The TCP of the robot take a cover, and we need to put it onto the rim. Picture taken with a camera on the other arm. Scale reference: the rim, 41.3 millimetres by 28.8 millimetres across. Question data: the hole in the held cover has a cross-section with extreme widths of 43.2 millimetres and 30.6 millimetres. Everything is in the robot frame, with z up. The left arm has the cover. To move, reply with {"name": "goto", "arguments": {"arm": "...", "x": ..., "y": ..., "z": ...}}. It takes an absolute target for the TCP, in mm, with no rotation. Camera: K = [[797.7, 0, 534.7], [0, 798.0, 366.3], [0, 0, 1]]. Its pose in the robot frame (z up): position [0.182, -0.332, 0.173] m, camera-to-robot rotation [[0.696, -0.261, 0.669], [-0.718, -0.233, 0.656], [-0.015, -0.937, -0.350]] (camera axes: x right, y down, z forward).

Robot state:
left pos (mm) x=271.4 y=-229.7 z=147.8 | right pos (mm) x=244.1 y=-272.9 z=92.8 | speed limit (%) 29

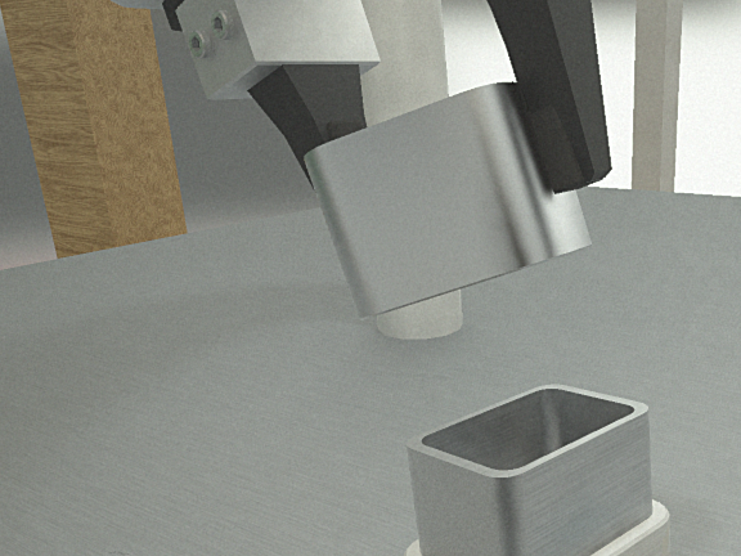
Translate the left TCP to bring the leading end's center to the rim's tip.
{"name": "goto", "arguments": {"arm": "left", "x": 278.0, "y": -232.8, "z": 119.0}}

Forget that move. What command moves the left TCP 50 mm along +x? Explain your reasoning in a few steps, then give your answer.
Now at x=271.4 y=-229.7 z=147.8
Move by x=50.0 y=0.0 z=0.0
x: 271.4 + 50.0 = 321.4
y: -229.7 + 0.0 = -229.7
z: 147.8 + 0.0 = 147.8
=> {"name": "goto", "arguments": {"arm": "left", "x": 321.4, "y": -229.7, "z": 147.8}}
